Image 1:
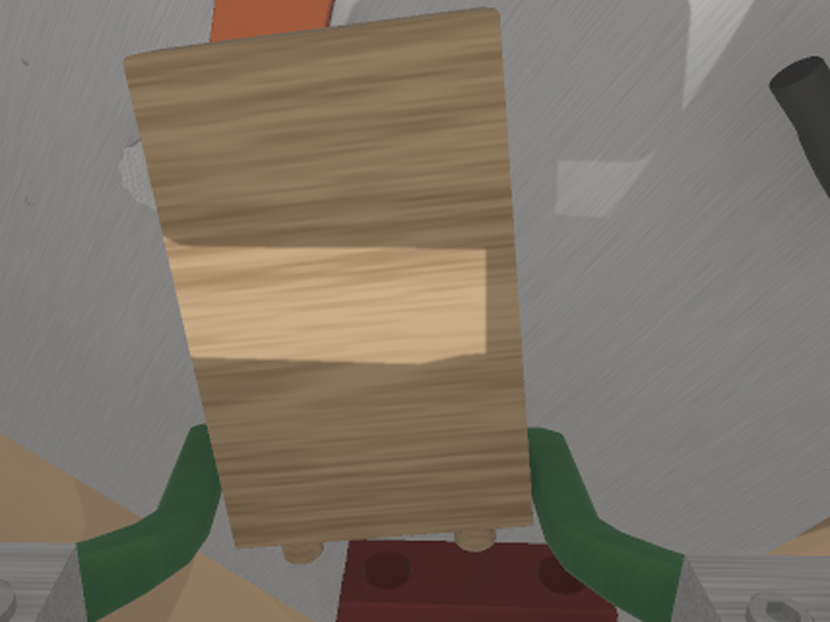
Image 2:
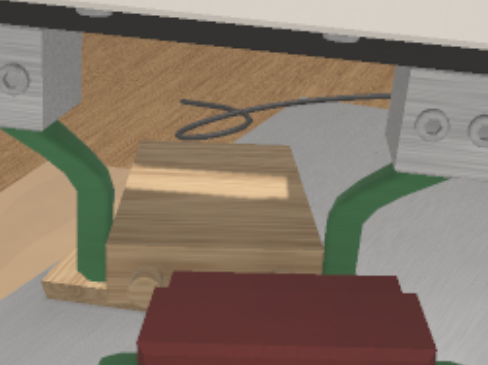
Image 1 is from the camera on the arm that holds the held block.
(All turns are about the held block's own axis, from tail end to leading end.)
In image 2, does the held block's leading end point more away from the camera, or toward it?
Toward

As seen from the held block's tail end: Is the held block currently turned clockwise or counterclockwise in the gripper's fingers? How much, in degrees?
2° clockwise
